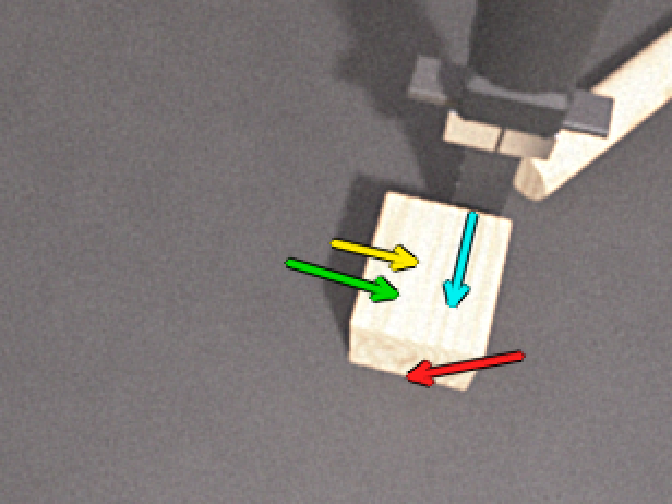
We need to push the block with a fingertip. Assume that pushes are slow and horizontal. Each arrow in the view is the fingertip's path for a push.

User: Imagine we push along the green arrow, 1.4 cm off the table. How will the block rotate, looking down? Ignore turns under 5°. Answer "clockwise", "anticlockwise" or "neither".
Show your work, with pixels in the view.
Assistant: The push goes from (289, 262) to (393, 293).
In the view, it goes mostly right.
The center of mass is at (427, 293). Projected to the push's height, it's at (424, 304).
The push's line passes through the center of mass.
Pushing right, through the center of mass, slides it with almost no turn.
Answer: neither
